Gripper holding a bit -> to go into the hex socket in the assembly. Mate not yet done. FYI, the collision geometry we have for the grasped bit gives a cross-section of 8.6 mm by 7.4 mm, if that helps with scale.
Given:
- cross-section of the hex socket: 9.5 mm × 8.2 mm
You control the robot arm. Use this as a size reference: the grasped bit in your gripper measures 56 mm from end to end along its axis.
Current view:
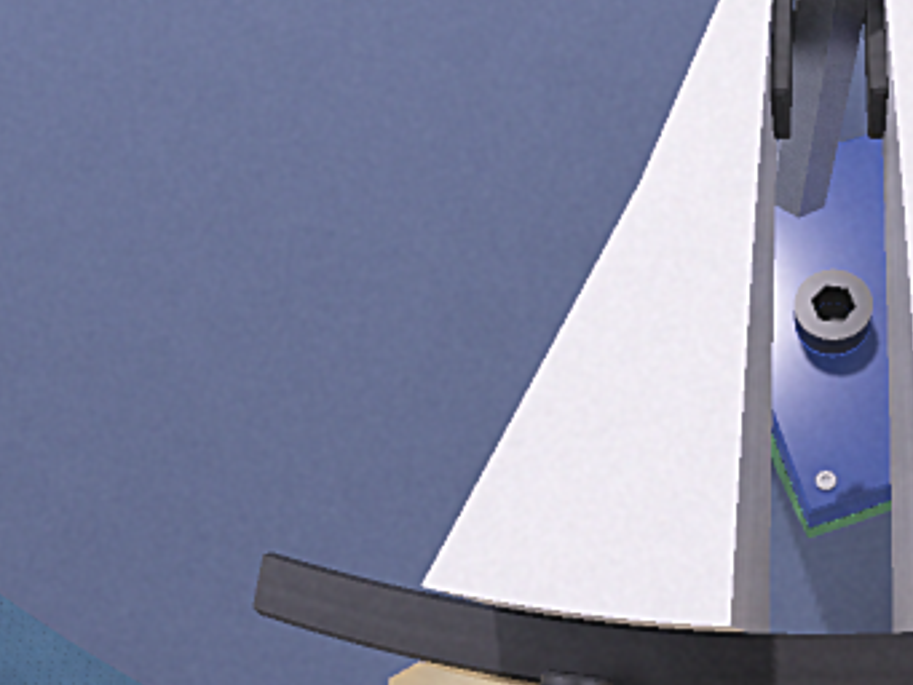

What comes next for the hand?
Swing the bit's back end 5° to the left and 2° nearer to the camera, pivoting on its leading end. Turn it 20° anticlockwise, as seen from its back end. Shift the bit 6 mm to the right and 8 mm further from the camera. Then slide it straight in.
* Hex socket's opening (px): [833, 303]
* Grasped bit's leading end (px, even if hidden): [798, 194]
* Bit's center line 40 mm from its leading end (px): [827, 16]
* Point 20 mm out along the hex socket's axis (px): [836, 265]
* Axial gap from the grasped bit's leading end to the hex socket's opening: 63 mm
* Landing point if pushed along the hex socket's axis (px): [800, 338]
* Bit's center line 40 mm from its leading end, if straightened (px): [796, 24]
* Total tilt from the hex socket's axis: 5°
